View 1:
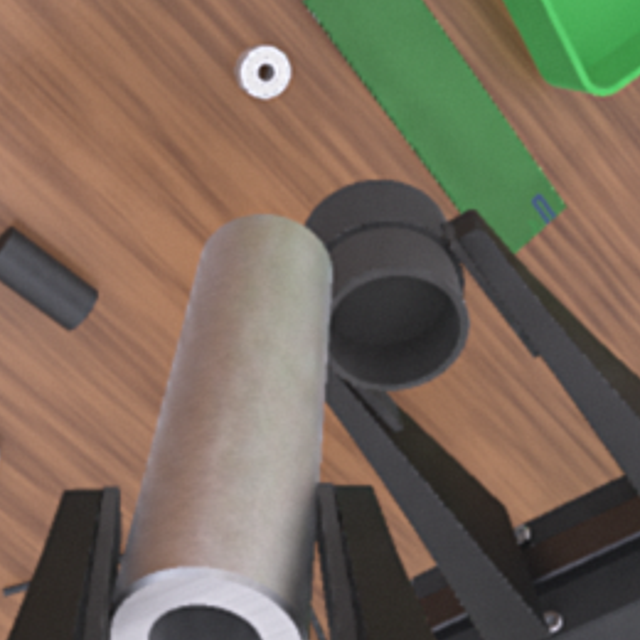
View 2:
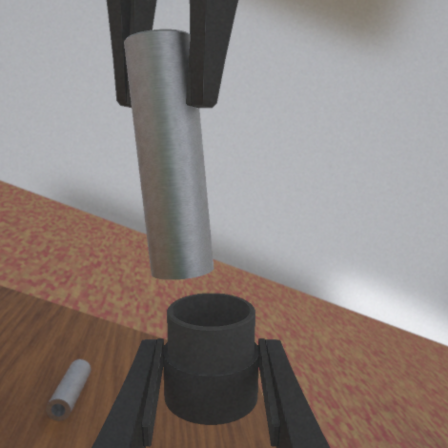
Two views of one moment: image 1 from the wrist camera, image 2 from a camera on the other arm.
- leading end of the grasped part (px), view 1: (265, 272)
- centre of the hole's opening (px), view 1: (393, 332)
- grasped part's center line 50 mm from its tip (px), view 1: (232, 476)
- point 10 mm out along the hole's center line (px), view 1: (401, 366)
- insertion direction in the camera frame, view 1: [-0.01, -0.51, 0.86]
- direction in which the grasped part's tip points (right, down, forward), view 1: [0.11, -0.50, 0.86]
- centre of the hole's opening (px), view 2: (211, 309)
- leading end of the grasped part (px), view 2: (182, 270)
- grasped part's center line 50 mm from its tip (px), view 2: (167, 125)
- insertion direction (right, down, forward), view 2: [0.00, 0.96, 0.26]
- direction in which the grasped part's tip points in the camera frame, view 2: [0.09, 0.98, 0.19]
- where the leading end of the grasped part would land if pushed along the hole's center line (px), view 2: (182, 280)
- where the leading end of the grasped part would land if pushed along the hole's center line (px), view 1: (264, 261)

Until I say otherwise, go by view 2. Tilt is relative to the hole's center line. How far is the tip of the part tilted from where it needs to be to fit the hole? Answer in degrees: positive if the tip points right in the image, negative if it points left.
+5°

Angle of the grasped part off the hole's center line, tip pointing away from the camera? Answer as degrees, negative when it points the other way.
-4

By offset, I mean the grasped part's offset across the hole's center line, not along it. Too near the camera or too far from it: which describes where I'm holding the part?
Too far from it.

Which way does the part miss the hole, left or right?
left

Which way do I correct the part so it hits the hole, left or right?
right
